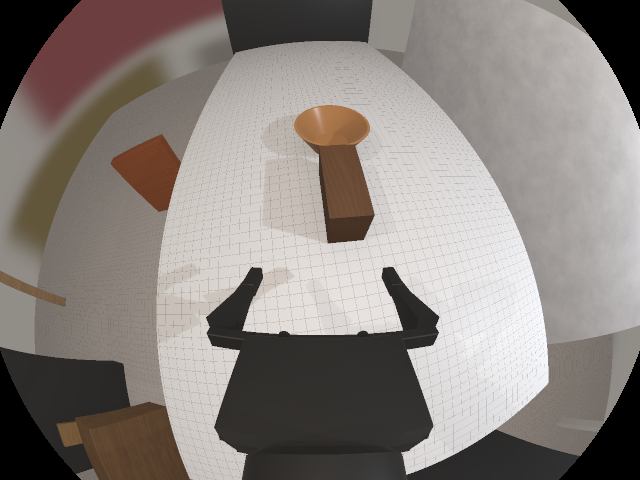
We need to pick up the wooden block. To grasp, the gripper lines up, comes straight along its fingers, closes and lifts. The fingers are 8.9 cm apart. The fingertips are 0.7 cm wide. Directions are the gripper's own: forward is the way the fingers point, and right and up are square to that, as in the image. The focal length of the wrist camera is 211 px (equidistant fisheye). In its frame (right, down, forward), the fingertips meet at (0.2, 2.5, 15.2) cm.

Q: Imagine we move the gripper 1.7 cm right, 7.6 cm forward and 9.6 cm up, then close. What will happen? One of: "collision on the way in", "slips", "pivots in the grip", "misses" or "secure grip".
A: misses

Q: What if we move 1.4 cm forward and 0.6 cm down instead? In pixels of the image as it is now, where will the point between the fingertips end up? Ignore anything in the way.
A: (322, 271)

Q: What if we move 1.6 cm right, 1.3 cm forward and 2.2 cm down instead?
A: (341, 288)
